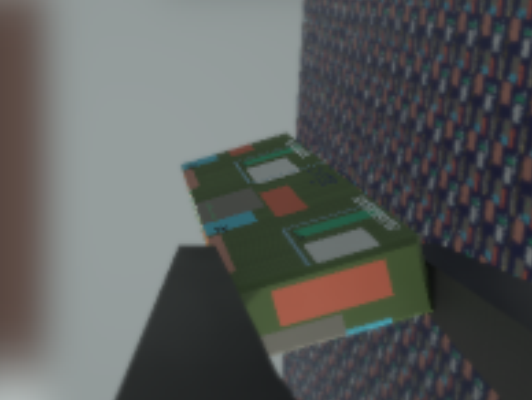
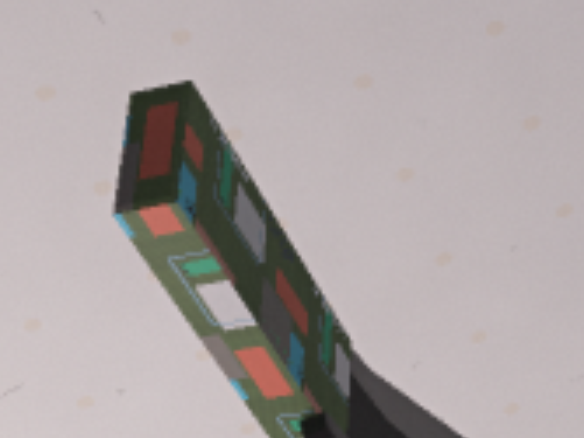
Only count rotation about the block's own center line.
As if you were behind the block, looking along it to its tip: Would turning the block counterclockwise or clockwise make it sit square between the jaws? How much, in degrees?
Clockwise, 17°
